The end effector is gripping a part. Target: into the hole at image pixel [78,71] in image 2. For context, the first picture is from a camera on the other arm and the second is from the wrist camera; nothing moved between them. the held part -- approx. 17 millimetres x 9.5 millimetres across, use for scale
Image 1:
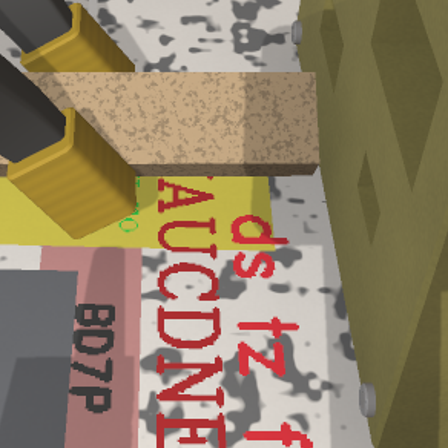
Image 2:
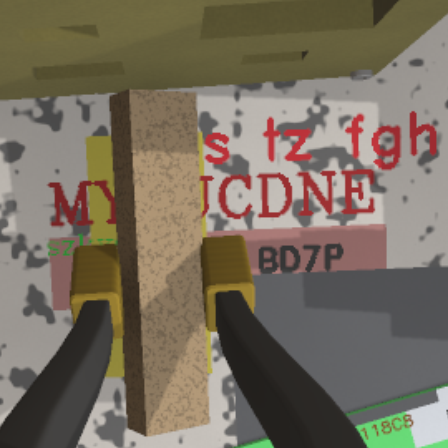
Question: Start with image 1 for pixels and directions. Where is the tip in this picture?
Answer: (313, 124)
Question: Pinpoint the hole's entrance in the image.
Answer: (331, 37)
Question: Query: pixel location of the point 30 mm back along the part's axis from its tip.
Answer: (150, 124)
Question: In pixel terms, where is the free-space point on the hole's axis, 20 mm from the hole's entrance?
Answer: (226, 34)
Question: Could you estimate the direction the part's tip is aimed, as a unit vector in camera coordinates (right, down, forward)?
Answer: [1.00, 0.00, 0.05]
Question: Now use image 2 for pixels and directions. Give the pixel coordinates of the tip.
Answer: (152, 94)
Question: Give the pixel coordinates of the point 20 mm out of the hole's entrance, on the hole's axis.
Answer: (85, 166)
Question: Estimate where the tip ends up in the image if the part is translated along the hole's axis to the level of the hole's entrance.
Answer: (151, 74)
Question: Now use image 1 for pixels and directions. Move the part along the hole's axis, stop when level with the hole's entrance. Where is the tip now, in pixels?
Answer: (336, 124)
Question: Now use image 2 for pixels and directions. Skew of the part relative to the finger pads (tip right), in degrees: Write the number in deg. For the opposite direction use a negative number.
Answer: 1
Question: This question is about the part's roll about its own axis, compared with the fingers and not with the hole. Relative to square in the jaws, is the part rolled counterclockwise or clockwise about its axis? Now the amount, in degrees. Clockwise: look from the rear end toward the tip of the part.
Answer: clockwise, 31°
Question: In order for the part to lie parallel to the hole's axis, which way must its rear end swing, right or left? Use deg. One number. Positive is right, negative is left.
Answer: 1
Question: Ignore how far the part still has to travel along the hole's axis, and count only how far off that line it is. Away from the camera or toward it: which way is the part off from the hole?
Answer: away
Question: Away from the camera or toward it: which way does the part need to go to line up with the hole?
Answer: toward
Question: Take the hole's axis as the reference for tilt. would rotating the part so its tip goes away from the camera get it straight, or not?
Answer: yes
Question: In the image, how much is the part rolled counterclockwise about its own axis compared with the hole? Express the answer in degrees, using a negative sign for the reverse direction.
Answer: -31
